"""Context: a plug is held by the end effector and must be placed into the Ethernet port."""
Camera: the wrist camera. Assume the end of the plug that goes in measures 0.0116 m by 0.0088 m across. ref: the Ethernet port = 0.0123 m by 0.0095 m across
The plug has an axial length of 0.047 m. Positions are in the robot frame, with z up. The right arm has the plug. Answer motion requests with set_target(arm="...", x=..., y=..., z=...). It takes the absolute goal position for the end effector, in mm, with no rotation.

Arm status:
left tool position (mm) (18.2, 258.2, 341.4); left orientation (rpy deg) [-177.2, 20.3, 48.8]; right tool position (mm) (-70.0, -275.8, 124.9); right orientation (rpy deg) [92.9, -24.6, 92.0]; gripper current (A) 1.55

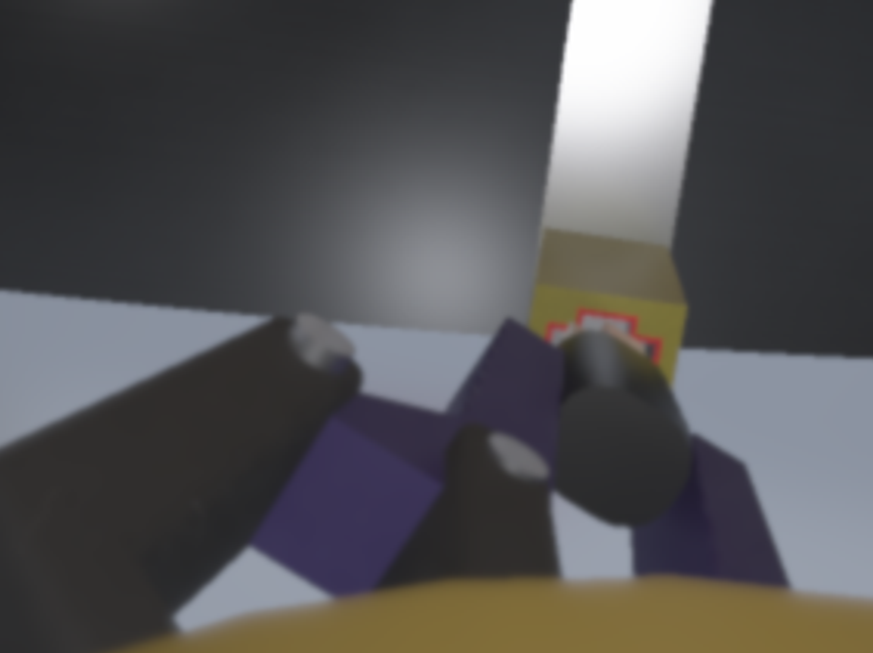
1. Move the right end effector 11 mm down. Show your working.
Now at (-70.0, -275.8, 124.9)
Move by (0.0, 0.0, -11.0)
x: -70.0 + 0.0 = -70.0
y: -275.8 + 0.0 = -275.8
z: 124.9 - 11.0 = 113.9
Answer: set_target(arm="right", x=-70.0, y=-275.8, z=113.9)
